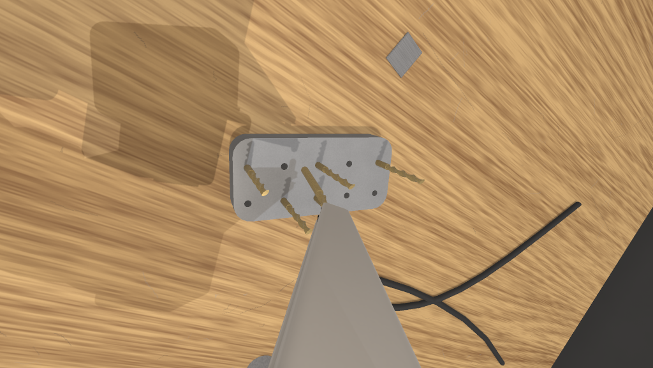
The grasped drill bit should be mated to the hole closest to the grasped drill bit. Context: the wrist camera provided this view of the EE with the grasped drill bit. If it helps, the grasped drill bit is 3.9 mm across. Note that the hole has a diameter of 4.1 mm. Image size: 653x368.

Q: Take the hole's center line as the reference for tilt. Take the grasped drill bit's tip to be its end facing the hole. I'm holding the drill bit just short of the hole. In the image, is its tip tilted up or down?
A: Up
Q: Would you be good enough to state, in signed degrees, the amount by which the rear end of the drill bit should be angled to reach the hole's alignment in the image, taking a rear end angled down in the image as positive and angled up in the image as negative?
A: -10°
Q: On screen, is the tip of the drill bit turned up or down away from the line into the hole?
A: up
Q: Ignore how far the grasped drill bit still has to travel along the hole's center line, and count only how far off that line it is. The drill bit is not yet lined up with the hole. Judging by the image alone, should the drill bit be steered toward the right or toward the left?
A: Toward the left
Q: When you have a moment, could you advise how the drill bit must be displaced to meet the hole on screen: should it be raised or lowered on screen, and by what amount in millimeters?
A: Lowered, 3 mm
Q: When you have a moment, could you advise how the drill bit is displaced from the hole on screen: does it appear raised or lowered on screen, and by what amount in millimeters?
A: Raised, 3 mm
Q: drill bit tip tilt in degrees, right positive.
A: 4
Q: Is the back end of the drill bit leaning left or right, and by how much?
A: Left, 4°
